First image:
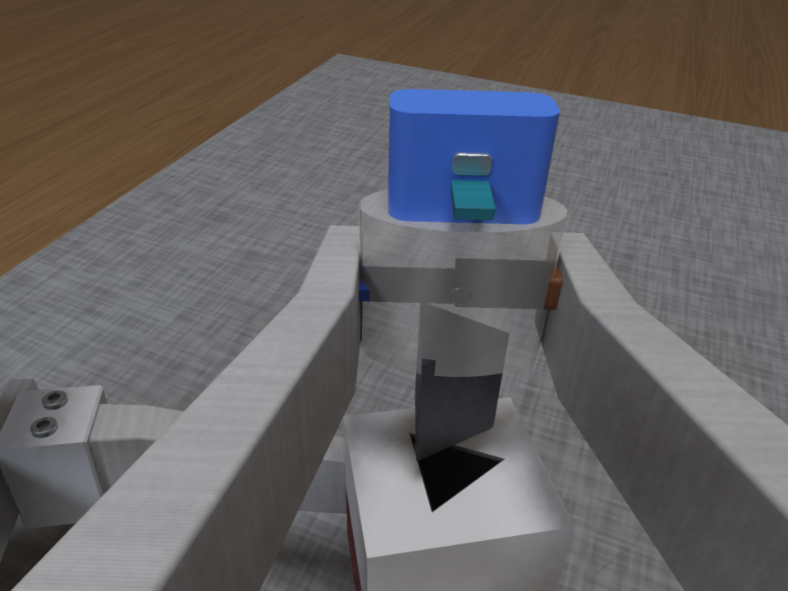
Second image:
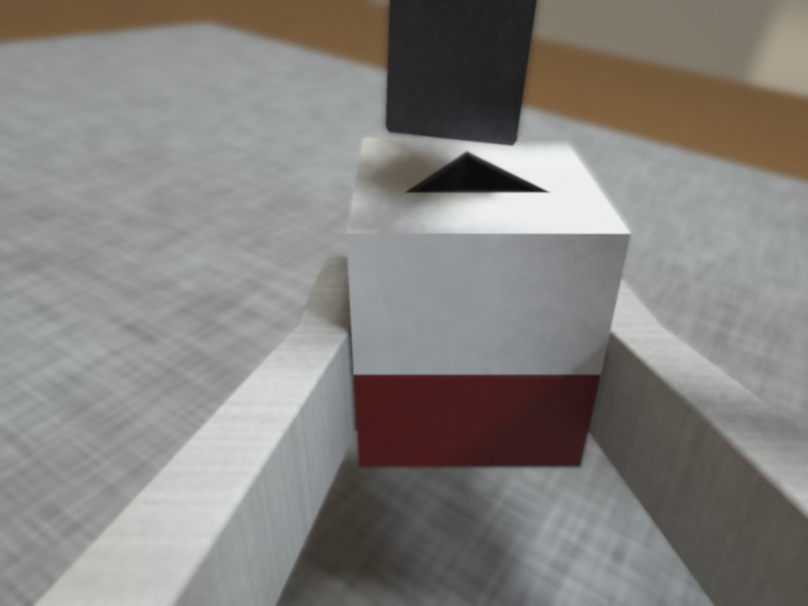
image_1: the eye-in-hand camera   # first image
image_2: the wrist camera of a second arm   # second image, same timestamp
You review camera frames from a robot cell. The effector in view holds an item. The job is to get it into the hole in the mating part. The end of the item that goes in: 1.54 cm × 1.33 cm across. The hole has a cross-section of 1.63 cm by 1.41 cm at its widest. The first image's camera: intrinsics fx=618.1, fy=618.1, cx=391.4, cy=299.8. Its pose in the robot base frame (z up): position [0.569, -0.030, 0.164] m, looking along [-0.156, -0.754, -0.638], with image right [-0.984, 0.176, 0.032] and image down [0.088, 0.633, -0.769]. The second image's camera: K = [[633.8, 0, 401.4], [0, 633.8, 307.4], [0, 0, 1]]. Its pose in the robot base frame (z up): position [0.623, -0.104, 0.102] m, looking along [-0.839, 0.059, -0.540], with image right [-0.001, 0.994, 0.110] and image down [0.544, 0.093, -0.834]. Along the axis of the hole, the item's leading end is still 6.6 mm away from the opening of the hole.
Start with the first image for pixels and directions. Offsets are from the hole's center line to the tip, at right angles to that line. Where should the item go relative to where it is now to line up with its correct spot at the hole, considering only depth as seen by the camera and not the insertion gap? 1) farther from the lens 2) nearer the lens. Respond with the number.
2
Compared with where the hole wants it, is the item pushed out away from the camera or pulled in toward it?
Pushed out
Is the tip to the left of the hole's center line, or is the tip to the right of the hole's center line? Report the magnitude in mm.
left, 2 mm
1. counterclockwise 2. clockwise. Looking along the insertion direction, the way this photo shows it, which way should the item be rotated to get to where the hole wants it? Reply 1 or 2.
1
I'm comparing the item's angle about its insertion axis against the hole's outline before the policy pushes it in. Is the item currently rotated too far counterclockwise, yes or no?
No.
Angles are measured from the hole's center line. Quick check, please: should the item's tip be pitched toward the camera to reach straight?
Yes
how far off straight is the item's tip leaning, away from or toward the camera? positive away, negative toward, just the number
+2.6°
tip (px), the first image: (441, 427)
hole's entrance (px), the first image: (448, 466)
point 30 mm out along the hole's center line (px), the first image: (463, 326)
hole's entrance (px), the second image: (473, 177)
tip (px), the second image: (454, 128)
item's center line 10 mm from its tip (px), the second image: (462, 41)
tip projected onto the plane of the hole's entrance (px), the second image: (452, 180)
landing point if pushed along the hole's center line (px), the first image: (438, 454)
